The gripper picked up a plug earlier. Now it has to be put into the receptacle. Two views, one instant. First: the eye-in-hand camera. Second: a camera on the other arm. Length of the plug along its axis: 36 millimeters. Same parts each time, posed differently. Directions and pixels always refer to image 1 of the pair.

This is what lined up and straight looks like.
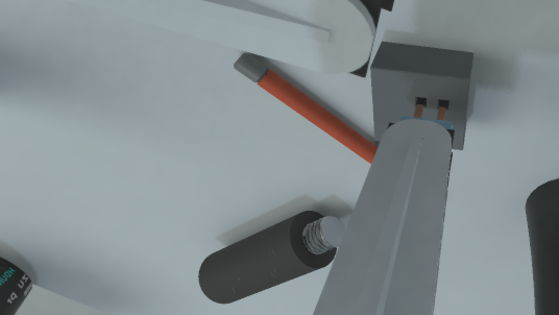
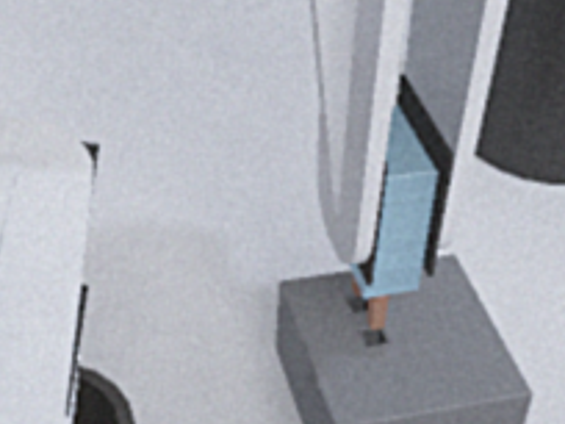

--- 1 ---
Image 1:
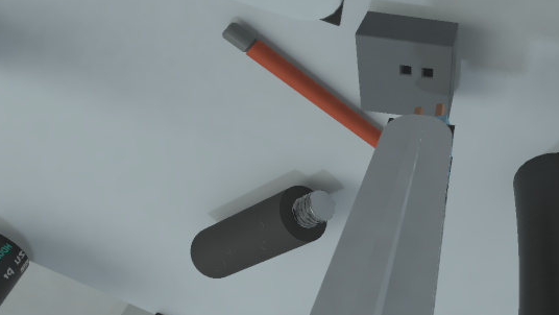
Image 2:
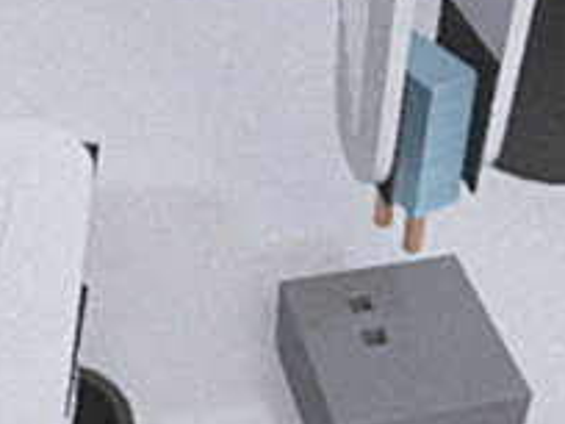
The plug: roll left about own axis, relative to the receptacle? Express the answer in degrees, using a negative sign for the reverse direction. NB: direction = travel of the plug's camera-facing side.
+18
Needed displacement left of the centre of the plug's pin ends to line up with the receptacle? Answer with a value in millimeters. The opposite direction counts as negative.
+8

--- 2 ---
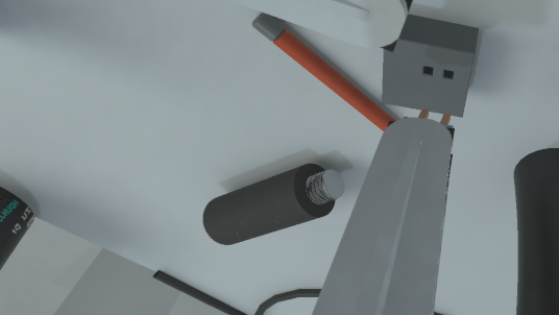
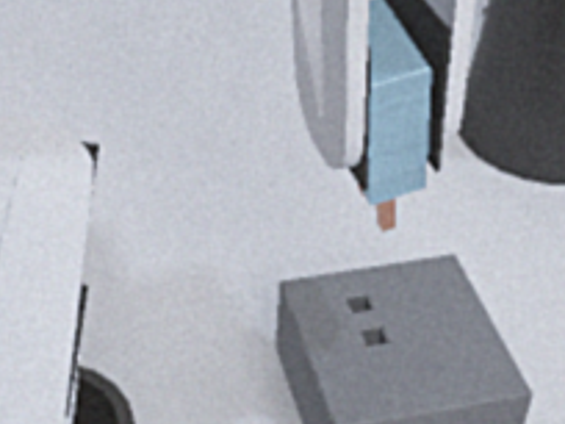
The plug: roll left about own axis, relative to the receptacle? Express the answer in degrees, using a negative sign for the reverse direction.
+4
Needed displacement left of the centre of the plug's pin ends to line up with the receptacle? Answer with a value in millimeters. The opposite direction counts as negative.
+3
